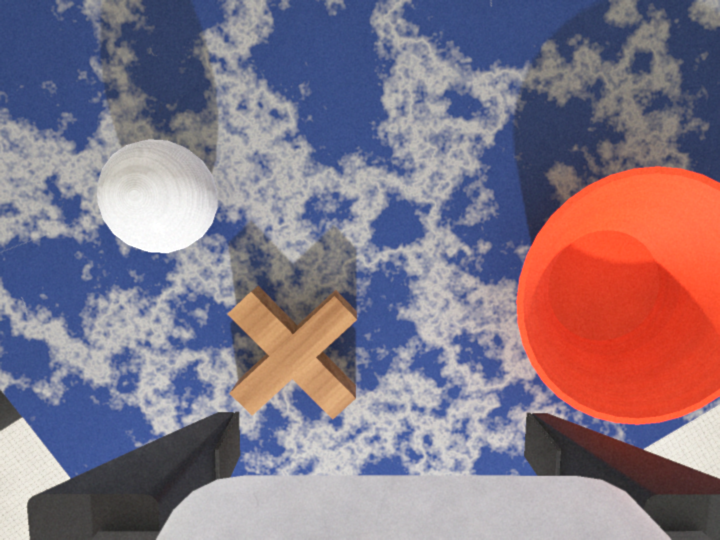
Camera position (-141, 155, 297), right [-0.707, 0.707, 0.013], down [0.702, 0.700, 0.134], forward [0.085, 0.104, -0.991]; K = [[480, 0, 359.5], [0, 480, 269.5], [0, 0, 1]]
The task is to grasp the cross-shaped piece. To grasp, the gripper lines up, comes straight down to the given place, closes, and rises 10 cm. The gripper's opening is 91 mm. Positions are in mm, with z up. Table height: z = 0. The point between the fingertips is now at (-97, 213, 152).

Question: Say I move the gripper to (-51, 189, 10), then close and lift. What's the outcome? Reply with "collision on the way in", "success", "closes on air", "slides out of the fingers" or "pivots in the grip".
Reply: success

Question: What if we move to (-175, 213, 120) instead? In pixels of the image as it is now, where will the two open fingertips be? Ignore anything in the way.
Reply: (406, 249) and (650, 251)

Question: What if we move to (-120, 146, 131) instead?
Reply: (158, 229) and (422, 232)
